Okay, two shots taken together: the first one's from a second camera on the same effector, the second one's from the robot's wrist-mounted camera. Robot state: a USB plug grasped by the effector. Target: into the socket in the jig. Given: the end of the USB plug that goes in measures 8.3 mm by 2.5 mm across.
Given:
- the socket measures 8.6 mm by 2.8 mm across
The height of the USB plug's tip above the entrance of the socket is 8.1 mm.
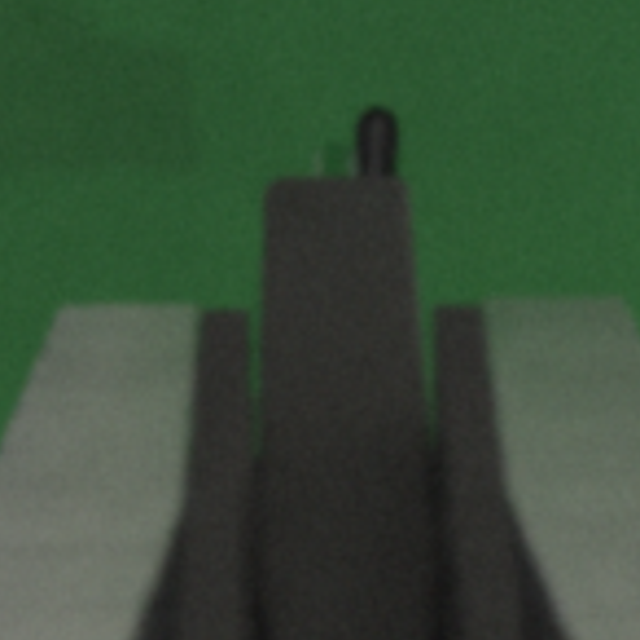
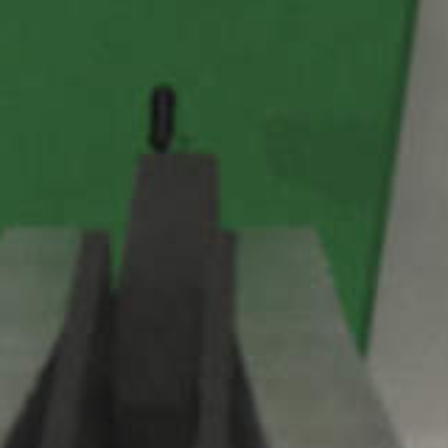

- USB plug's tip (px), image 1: (337, 202)
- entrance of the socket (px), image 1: (375, 171)
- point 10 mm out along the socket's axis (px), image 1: (373, 232)
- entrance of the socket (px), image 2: (162, 119)
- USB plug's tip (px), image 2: (182, 167)
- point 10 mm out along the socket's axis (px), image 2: (160, 168)
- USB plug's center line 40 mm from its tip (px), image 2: (160, 384)
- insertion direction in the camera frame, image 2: [-0.04, -0.61, 0.79]
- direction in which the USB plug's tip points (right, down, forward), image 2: [0.00, -0.53, 0.85]
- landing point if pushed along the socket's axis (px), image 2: (182, 127)
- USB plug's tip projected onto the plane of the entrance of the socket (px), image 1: (340, 154)

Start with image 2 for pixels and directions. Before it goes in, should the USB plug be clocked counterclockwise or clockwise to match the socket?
clockwise

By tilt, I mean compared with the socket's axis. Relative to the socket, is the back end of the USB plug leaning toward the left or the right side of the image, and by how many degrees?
Toward the left side, 2 degrees

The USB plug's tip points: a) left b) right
b

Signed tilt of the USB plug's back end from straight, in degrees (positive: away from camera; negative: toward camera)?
-6°

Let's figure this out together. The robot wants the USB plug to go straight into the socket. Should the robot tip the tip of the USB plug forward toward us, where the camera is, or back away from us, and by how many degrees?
Forward toward us, 6 degrees.

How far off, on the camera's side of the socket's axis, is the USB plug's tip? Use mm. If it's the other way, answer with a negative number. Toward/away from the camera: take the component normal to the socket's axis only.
-1.0

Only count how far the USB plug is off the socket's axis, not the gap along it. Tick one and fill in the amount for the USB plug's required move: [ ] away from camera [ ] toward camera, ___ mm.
Toward camera, 1.0 mm

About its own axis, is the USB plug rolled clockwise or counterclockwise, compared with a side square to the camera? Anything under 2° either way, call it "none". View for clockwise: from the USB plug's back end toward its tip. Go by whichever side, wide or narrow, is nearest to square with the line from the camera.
counterclockwise
